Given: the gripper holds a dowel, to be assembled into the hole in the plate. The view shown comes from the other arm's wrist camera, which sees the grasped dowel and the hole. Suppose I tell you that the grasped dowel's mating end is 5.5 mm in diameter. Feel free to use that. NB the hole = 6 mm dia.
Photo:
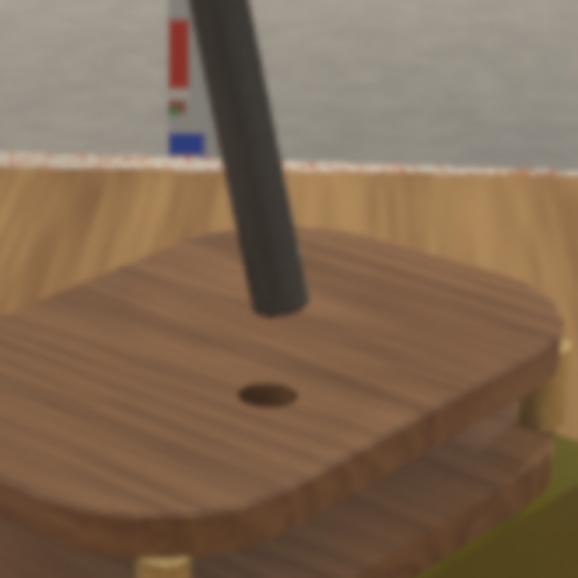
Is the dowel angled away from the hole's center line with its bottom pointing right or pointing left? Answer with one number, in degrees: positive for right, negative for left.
12
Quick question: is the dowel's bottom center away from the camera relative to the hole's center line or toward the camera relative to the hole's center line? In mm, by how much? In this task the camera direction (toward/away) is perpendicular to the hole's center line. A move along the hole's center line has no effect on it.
Toward, 5 mm
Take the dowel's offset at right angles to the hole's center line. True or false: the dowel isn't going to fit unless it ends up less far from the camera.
False
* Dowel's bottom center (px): (281, 307)
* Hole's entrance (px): (267, 395)
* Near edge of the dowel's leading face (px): (281, 318)
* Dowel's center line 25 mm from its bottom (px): (230, 57)
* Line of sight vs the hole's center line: 65 degrees
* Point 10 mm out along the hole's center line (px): (269, 302)
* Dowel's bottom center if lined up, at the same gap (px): (269, 288)
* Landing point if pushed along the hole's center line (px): (279, 416)
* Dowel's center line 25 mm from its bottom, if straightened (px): (286, 53)
